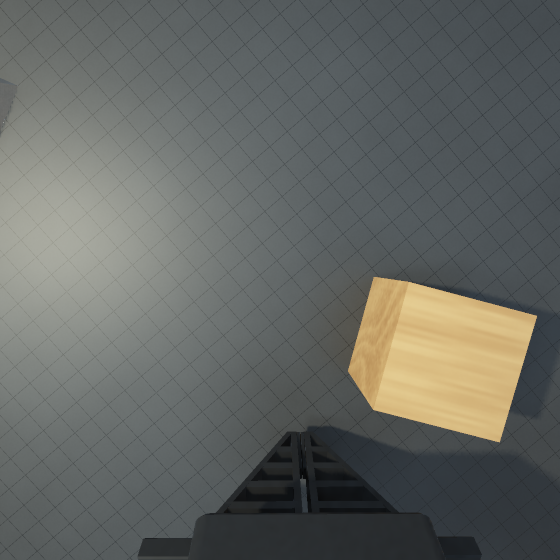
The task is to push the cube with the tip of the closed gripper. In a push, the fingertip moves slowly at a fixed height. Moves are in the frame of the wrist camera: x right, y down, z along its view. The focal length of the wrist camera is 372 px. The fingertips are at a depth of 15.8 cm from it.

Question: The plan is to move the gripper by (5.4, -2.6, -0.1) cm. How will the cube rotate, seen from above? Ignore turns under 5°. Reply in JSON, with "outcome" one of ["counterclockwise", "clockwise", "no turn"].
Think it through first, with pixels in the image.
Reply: The push goes from (299, 437) to (427, 377).
In the image, it goes mostly right.
The center of mass is at (427, 347). Projected to the push's height, it's at (417, 341).
The push's line passes below the center of mass.
Pushing right, below the center of mass, turns it counterclockwise.
Answer: {"outcome": "counterclockwise"}
